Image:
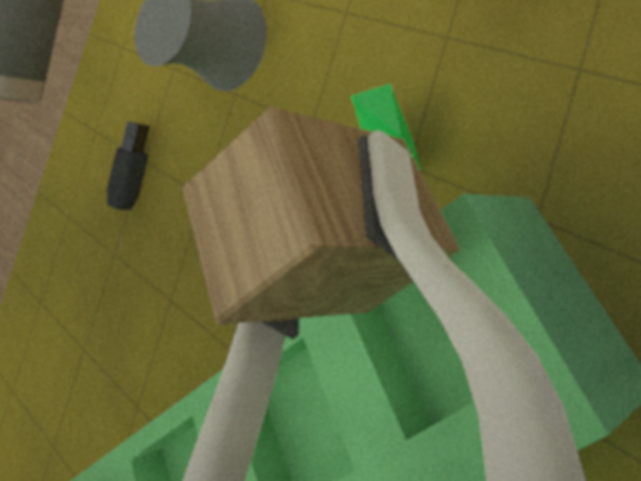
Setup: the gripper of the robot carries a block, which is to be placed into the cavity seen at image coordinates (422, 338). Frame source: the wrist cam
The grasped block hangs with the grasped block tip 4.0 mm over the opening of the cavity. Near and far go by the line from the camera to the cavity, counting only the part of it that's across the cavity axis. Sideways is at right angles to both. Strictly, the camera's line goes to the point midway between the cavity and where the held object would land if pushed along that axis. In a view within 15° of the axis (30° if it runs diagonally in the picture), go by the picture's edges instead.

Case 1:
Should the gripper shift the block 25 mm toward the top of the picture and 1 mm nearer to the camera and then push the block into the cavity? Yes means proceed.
No. That move goes the wrong way. Tilt the block's rear end 3.8 degrees toward the bottom of the picture and 2.8 degrees nearer to the camera, pivoting on its tip. Shift the block 25 mm toward the bottom of the picture and 1 mm nearer to the camera. Then guide it straight in.
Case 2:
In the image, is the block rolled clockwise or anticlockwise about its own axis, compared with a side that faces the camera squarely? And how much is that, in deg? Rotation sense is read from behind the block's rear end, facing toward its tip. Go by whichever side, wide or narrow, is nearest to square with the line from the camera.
33.3 degrees anticlockwise
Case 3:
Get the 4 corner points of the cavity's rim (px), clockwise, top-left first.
[346, 306], [438, 241], [514, 378], [406, 441]
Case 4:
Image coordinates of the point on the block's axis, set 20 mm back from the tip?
[332, 219]
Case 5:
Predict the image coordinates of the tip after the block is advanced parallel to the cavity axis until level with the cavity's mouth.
[397, 224]
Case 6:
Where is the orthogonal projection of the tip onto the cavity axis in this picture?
[413, 341]
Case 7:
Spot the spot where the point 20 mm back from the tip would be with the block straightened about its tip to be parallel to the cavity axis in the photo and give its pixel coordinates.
[337, 225]
